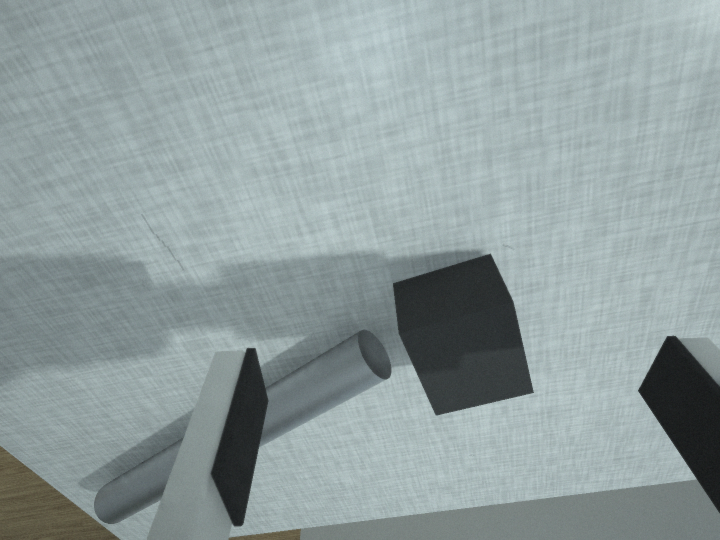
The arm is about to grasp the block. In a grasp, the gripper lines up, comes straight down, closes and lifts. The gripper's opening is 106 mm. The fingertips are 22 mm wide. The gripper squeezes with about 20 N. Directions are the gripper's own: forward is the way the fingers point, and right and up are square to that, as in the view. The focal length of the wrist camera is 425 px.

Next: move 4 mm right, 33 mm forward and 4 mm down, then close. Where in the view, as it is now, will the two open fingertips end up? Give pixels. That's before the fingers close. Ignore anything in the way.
(292, 307) and (603, 298)

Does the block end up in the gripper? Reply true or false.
true

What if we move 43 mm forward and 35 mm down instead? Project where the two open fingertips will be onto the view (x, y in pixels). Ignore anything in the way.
(295, 350) and (558, 343)

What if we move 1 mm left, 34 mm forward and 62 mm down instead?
(299, 410) and (550, 403)

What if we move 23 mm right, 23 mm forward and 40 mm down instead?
(353, 397) and (639, 389)
